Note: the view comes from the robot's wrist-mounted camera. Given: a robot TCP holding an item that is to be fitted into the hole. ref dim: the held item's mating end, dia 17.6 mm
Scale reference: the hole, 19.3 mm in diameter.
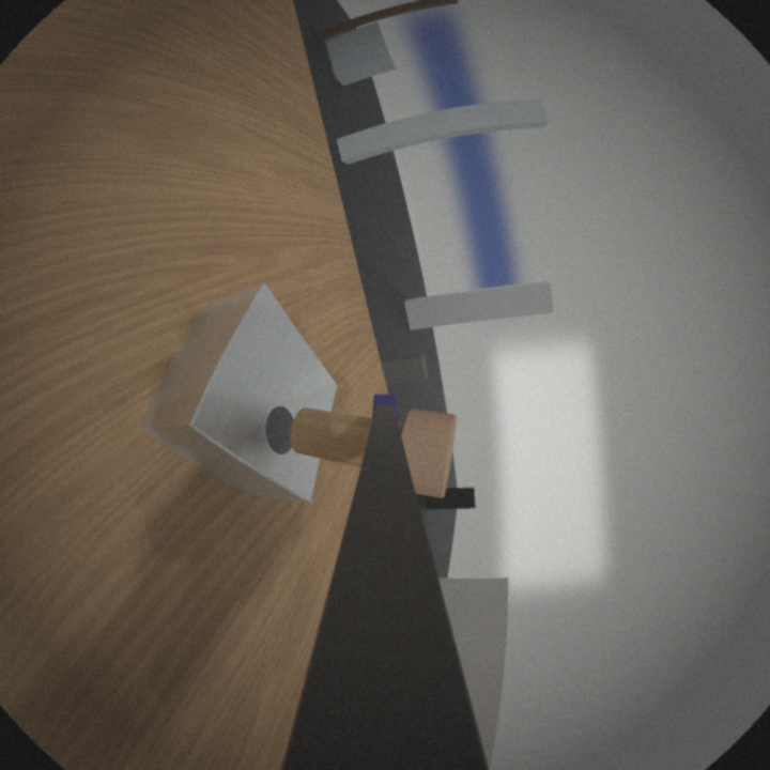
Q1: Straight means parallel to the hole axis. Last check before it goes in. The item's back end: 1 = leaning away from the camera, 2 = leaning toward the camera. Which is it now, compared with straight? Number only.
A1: 1
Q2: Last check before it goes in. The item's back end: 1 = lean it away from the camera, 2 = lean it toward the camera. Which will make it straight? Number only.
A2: 2
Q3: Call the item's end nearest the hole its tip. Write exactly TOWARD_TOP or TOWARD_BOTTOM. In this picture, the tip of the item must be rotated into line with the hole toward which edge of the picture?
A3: TOWARD_BOTTOM
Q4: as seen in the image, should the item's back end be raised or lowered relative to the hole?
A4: it should be raised.
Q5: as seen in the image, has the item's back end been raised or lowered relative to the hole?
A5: it's been lowered.
